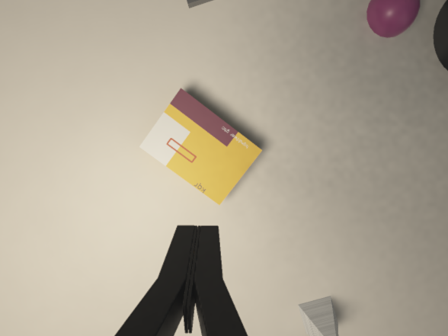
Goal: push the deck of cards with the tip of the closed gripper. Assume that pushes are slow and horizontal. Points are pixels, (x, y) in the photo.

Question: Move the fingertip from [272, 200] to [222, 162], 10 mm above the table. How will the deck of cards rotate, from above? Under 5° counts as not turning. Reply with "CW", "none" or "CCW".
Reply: none
